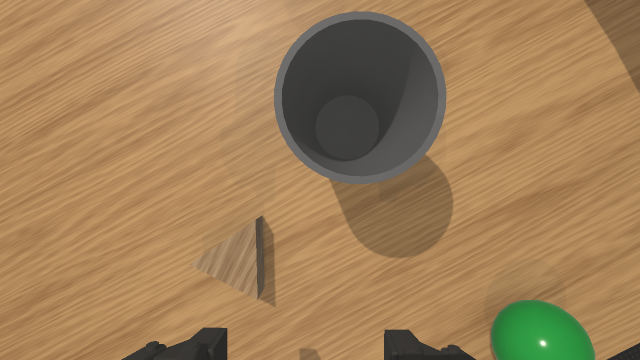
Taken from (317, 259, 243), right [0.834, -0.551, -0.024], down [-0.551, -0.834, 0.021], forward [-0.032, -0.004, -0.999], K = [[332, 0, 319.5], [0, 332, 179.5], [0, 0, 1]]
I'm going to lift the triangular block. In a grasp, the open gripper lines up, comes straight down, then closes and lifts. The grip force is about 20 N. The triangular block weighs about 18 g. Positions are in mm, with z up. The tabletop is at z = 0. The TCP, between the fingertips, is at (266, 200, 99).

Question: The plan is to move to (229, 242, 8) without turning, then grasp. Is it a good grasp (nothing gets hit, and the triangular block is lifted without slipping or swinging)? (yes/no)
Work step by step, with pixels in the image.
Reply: Open fingertips: (190, 260) and (286, 261)
Their height above the table: 8 mm
Way in: clear.
The fingers overlap it by 16 mm from their tips.
Width at the pads: 45 mm
Once gripped, the pads press on it head-on.
Weight: about 18 g
Center of mass: (238, 256), 8 mm horizontally from the middle of where it's gripped
The pads can hold that.
Answer: yes

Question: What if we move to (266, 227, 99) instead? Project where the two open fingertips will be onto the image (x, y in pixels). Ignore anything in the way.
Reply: (194, 296) and (350, 297)

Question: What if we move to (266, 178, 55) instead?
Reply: (271, 338) and (392, 340)
